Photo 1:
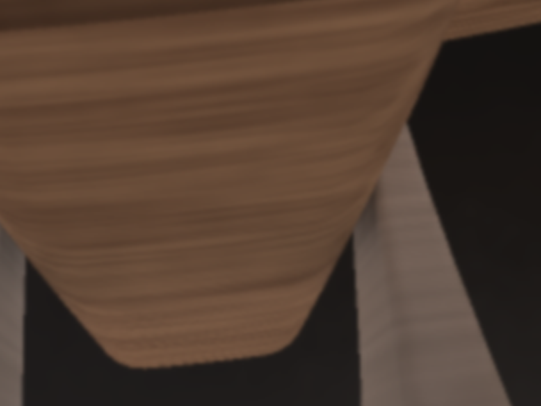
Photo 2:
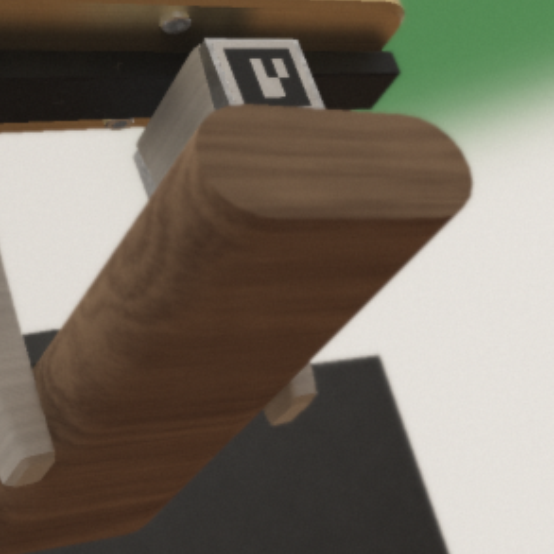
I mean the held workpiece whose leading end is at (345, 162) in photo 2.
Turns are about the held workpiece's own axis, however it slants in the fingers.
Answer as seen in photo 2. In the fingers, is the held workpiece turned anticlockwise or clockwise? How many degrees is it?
Clockwise, 5.4°

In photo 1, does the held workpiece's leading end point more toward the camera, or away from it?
Away

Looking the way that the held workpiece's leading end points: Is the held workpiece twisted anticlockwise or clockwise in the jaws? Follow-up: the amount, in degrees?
Anticlockwise, 5.4°

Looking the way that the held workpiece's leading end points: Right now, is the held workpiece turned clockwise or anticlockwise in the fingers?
Anticlockwise
